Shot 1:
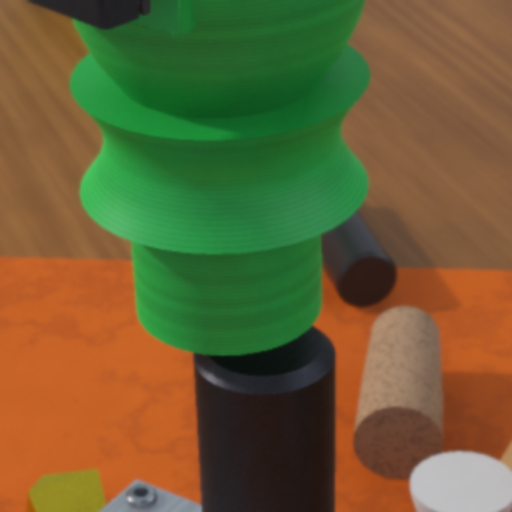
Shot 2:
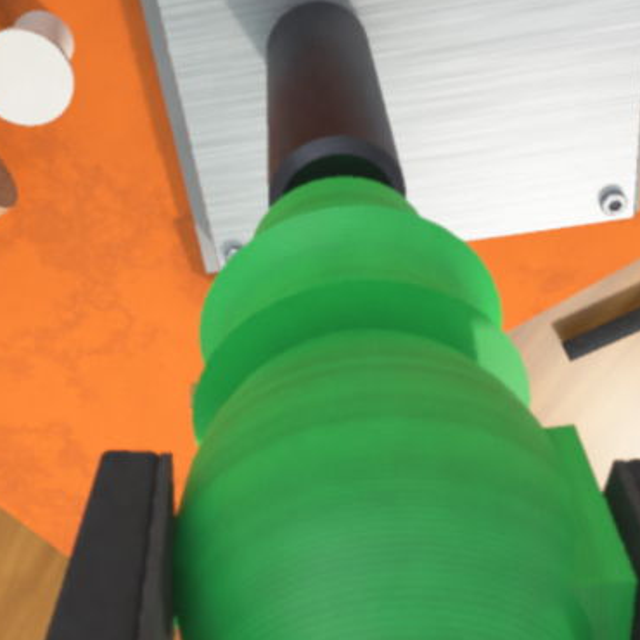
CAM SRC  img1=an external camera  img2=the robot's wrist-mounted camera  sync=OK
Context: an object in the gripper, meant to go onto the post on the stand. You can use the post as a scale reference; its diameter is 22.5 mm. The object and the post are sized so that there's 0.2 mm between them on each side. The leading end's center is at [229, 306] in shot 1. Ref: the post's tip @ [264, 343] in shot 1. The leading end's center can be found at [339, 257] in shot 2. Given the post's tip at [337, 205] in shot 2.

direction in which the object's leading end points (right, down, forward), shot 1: [0.02, 0.83, 0.56]
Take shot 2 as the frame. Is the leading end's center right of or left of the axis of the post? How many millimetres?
0.8 mm left
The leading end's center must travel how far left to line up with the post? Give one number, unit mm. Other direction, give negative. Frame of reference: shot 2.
-0.8
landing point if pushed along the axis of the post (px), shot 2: [337, 243]
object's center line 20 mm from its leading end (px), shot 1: [224, 192]
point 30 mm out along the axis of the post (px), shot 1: [259, 170]
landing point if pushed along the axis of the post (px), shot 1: [230, 328]
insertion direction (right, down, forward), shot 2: [0.00, -0.60, 0.80]
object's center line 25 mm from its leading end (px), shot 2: [351, 352]
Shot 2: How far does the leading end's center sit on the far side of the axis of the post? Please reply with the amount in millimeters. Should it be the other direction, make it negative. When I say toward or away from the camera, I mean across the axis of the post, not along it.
+7.1
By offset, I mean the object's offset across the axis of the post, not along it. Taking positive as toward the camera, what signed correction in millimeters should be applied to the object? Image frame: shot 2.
+7.1 mm
